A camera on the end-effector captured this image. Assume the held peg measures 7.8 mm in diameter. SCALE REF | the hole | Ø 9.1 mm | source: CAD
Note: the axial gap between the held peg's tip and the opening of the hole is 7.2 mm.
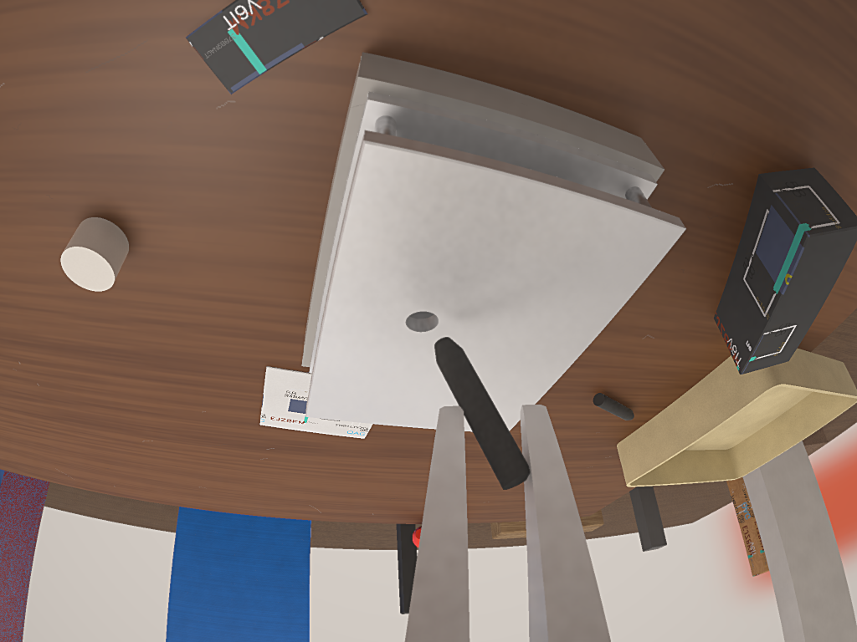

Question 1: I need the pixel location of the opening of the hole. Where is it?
(422, 322)
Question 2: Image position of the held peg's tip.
(442, 342)
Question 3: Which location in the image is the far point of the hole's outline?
(423, 332)
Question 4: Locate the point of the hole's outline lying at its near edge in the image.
(421, 311)
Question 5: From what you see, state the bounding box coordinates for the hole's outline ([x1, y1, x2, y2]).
[405, 311, 438, 332]
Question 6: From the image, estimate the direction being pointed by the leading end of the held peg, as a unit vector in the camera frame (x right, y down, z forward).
[-0.40, -0.73, 0.55]
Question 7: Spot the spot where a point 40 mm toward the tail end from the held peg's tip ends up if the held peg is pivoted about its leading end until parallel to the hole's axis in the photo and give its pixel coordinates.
(456, 488)
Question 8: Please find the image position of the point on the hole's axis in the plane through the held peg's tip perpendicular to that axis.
(423, 343)
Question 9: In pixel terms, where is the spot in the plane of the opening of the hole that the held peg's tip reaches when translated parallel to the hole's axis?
(440, 321)
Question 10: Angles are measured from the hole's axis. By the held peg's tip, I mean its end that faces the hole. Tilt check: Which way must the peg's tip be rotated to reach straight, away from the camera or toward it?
The tip must be rotated 3° away from the camera.
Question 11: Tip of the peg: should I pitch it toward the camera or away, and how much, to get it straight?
Away, 3°
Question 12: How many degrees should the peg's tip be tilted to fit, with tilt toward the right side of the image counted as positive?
20°
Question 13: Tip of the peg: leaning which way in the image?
Left
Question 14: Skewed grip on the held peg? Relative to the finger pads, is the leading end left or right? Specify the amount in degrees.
left, 24°
